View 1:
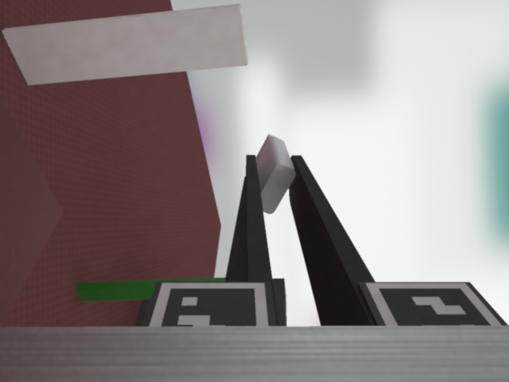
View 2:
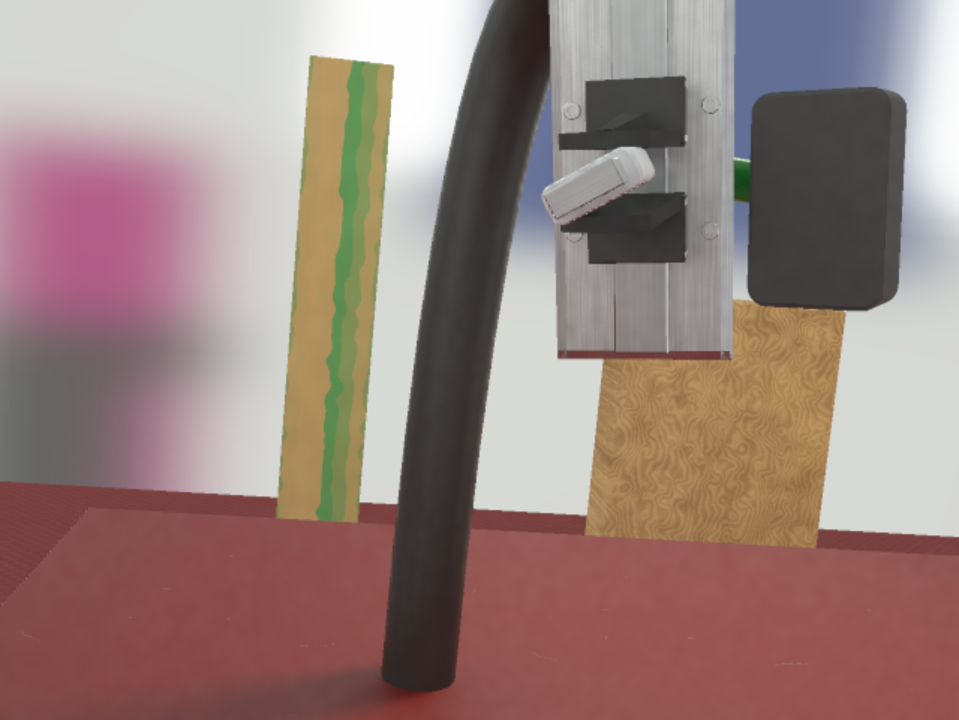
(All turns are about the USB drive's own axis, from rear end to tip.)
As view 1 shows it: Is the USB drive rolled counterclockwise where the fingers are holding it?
no
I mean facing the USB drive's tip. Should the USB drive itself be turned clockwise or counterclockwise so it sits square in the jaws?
clockwise
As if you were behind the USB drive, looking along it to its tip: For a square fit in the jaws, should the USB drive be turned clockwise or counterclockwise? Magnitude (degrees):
26 deg counterclockwise
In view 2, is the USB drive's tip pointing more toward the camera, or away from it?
toward
